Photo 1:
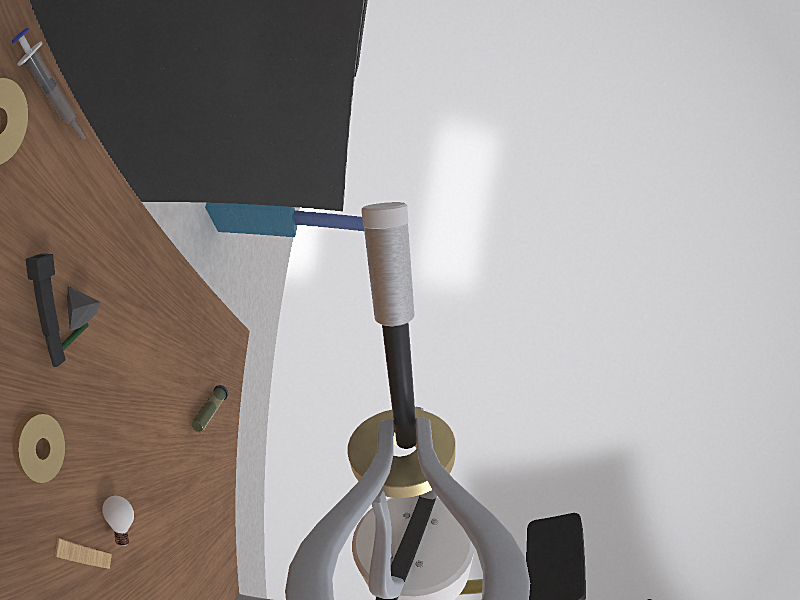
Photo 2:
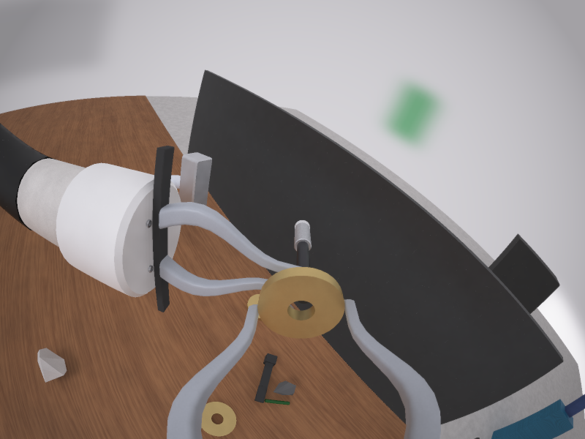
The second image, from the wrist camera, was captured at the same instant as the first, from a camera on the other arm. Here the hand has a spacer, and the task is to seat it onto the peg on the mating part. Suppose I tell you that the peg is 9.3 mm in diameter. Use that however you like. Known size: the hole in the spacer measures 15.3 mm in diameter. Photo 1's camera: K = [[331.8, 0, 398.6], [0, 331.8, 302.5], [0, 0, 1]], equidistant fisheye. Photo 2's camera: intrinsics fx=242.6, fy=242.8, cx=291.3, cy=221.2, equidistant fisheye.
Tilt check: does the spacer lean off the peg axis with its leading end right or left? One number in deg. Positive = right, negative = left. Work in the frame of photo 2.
0

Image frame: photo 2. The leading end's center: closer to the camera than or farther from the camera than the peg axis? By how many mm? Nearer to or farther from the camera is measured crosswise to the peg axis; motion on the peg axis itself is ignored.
Farther, 2.3 mm

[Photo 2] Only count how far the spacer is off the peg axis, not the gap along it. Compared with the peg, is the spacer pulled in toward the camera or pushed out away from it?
Pushed out
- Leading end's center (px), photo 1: (400, 443)
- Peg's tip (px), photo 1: (406, 441)
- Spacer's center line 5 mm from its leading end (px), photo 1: (401, 450)
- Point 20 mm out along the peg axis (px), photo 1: (409, 467)
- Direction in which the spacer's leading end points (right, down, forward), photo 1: [-0.09, -0.91, -0.40]
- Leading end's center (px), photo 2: (301, 301)
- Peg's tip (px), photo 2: (303, 297)
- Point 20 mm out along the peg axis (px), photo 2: (304, 322)
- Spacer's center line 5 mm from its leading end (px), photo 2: (301, 306)
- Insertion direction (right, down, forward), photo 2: [0.03, -0.39, 0.92]
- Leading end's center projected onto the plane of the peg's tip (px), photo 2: (301, 300)
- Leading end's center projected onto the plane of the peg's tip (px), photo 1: (400, 442)
